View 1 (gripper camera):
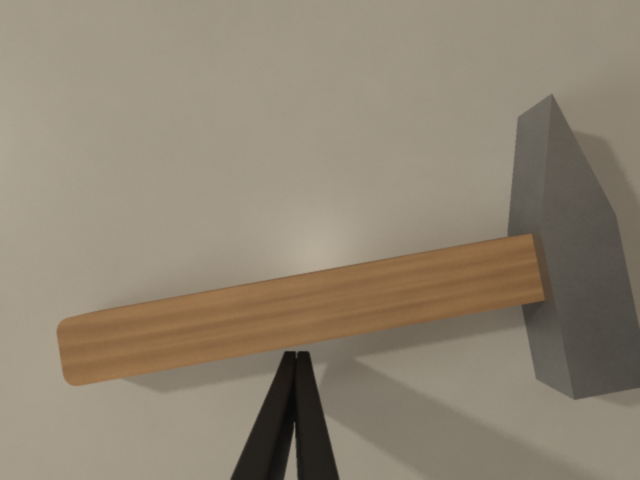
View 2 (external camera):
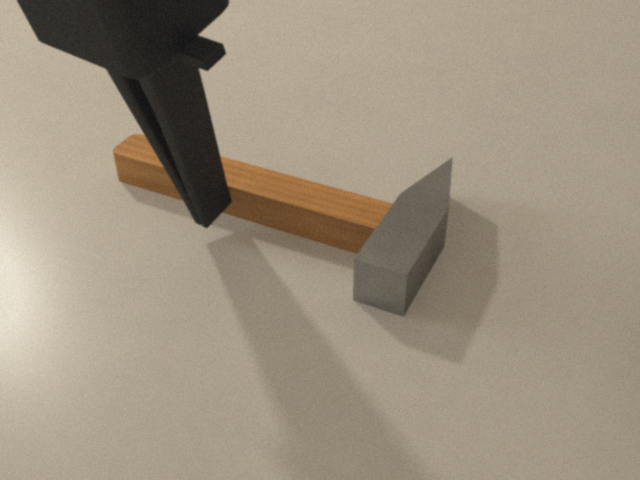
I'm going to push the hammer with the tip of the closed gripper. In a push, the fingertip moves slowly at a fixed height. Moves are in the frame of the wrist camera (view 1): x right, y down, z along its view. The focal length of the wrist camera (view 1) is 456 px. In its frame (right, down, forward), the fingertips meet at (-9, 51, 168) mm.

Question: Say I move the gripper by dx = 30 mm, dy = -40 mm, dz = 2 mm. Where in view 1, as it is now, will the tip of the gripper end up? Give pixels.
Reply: (378, 269)

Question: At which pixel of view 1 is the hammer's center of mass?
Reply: (540, 273)

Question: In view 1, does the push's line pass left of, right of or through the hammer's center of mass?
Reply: Left of it

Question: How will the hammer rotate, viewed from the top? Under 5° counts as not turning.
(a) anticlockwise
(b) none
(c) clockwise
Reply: c

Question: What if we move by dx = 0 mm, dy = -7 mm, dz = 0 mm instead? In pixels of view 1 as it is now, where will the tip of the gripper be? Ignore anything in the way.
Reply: (296, 360)
